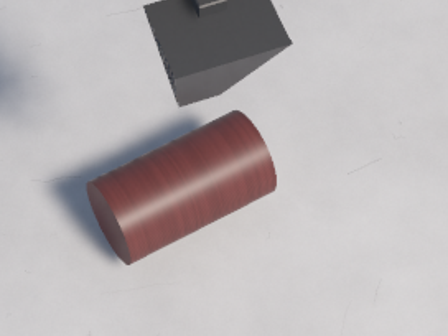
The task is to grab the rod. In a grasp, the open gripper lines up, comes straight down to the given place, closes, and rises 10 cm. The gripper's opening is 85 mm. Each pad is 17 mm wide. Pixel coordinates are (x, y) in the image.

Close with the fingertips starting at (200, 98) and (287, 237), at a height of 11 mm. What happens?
It's held firmly, and lifts cleanly.
